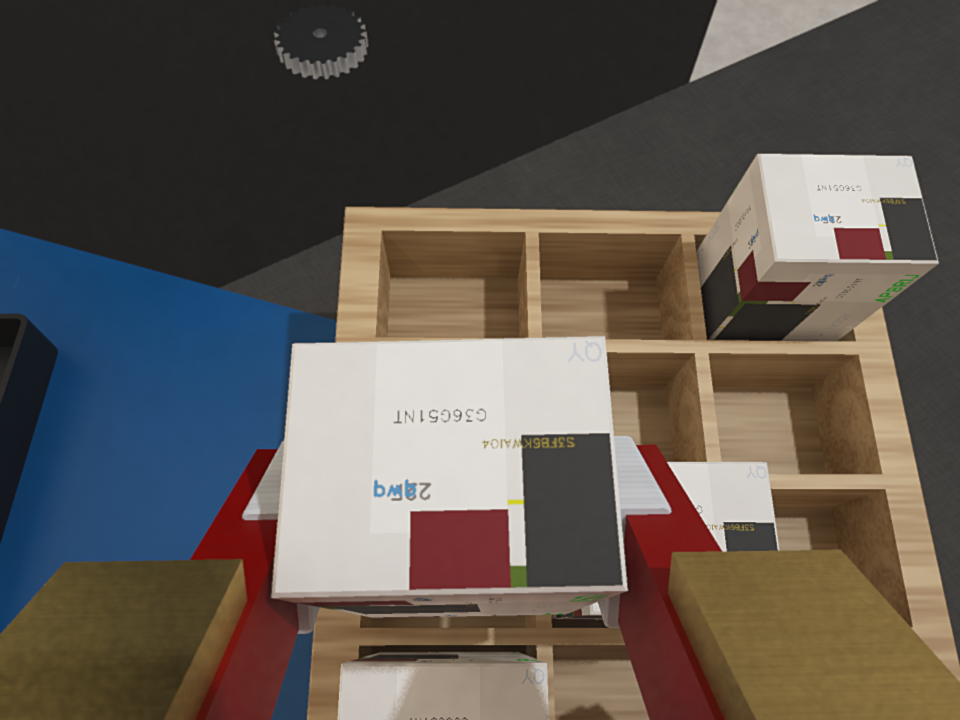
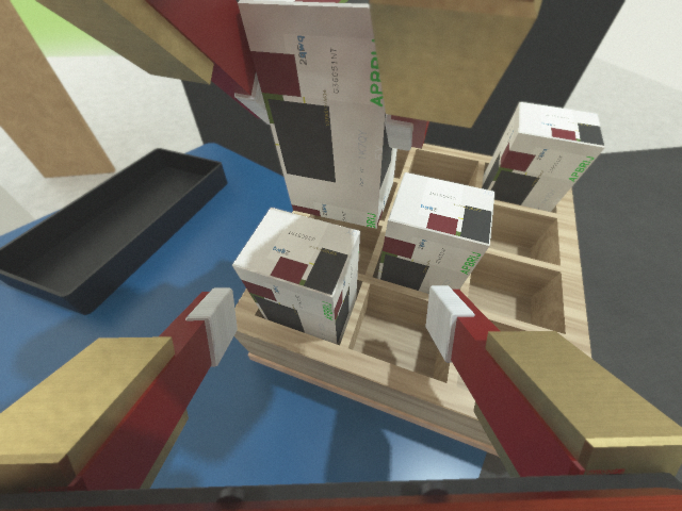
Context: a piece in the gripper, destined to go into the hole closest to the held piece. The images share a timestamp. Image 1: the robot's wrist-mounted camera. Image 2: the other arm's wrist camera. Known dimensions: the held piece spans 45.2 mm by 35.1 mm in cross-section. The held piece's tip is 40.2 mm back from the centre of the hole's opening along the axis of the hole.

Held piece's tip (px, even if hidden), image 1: (469, 540)
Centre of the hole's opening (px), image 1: (449, 555)
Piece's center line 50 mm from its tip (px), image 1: (460, 504)
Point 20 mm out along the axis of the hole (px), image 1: (448, 548)
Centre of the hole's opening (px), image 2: (337, 239)
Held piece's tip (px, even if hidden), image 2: (344, 197)
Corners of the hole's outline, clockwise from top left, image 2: (313, 208), (382, 226), (365, 275), (289, 252)
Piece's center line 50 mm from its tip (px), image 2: (338, 104)
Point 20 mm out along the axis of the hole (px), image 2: (336, 218)
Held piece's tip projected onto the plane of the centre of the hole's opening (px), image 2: (344, 241)
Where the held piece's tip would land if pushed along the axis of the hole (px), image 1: (467, 556)
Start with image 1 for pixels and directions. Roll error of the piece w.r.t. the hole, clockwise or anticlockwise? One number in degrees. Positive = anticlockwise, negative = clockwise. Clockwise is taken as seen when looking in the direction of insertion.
1
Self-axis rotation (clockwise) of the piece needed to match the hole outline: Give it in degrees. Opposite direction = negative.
1
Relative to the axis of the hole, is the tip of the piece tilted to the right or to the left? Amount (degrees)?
Right, 3°
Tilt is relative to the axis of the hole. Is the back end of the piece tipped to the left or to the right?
left
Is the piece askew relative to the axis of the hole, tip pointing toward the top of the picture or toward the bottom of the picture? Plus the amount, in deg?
Down, 1°
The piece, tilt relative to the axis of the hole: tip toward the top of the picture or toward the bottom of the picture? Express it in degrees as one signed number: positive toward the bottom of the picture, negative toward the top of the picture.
1
